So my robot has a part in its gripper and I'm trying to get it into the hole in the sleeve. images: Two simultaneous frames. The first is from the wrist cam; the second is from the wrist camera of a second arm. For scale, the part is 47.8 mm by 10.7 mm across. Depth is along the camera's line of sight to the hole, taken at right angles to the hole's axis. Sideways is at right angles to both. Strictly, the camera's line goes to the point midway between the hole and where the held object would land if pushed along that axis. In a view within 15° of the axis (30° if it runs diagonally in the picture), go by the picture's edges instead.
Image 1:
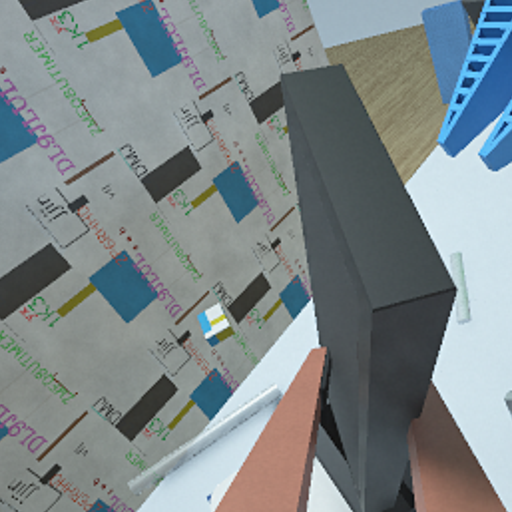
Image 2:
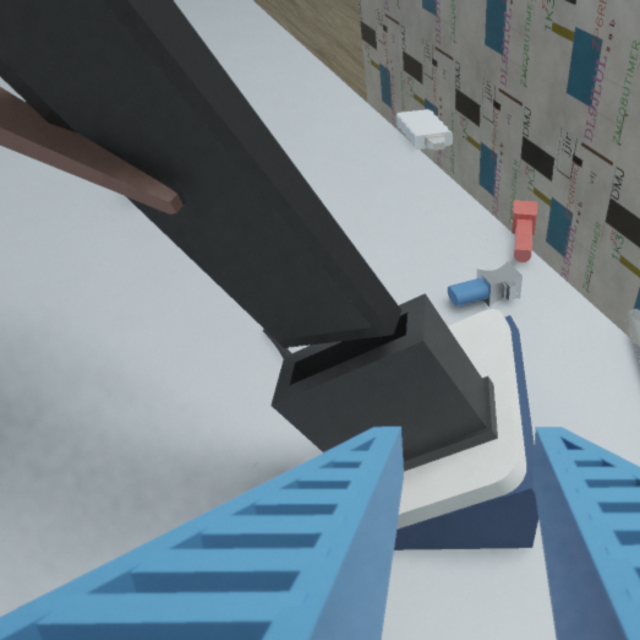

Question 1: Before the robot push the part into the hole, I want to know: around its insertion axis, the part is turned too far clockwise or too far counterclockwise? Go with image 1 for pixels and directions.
Too far clockwise

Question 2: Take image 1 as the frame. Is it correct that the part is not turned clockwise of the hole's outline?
No

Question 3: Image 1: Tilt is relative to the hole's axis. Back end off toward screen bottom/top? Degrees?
Toward screen top, 6°

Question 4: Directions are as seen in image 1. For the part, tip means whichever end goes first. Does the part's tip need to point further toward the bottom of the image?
No

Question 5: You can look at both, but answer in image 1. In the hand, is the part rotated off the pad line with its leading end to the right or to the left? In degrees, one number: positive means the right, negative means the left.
0

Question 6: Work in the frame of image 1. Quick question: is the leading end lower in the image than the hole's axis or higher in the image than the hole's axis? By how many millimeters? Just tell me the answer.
Higher, 2.5 mm

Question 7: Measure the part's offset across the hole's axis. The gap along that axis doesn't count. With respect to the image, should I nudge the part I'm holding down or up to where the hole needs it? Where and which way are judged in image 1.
down

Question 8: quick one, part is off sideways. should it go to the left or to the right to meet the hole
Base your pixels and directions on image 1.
to the right

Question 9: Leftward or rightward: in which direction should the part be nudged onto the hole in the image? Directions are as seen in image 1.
Rightward

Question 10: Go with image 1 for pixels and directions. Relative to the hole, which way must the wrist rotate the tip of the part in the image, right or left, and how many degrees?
Right, 3 degrees

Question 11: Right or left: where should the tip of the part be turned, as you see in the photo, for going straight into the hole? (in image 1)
right

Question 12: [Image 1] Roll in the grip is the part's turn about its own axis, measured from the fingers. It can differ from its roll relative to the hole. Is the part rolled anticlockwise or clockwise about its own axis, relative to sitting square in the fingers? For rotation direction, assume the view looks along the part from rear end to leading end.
Anticlockwise
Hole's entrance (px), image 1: (364, 456)
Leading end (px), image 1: (357, 445)
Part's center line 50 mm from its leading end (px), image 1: (357, 392)
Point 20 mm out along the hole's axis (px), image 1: (360, 446)
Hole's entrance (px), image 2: (347, 349)
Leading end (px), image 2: (341, 330)
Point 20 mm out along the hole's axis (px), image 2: (312, 308)
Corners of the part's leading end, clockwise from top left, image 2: (295, 326), (402, 310), (393, 335), (284, 348)
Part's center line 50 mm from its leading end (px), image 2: (238, 215)
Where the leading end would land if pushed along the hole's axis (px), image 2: (354, 346)
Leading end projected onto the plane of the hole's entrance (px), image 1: (359, 449)

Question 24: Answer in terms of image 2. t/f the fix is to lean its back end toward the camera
false

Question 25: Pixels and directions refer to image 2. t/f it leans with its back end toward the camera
true
